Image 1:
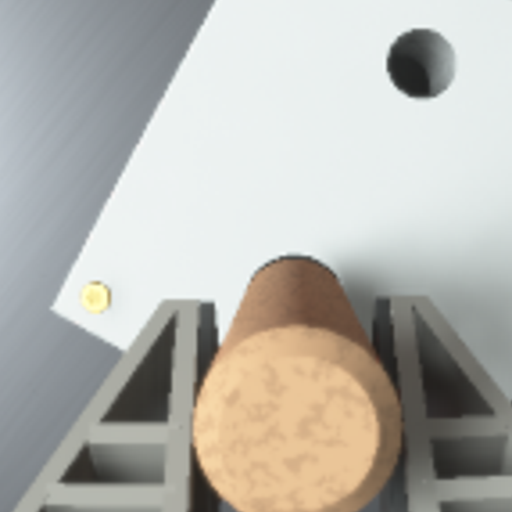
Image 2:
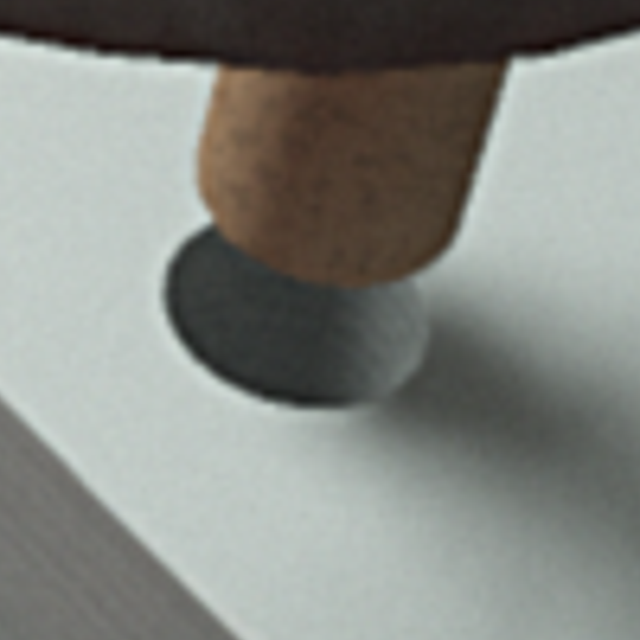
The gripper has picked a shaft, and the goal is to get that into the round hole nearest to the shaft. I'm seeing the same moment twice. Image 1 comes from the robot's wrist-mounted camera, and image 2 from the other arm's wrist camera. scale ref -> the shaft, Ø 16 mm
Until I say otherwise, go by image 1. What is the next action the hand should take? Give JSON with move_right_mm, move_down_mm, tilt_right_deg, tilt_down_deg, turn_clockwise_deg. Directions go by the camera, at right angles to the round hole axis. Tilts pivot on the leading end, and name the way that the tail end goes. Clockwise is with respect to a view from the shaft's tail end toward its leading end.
{"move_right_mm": 0.0, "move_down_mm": 0.0, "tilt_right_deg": 0, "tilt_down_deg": 0, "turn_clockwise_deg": 0}
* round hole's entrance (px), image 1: x=294, y=305
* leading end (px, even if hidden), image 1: x=294, y=311
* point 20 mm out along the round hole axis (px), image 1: x=294, y=319
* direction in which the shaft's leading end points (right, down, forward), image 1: [-0.08, 0.12, 0.99]
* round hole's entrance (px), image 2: x=295, y=308
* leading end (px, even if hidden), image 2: x=323, y=208
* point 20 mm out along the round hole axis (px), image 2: x=359, y=74
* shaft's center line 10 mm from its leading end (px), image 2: x=356, y=90
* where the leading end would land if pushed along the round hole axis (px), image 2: x=295, y=308
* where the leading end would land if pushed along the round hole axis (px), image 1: x=294, y=305
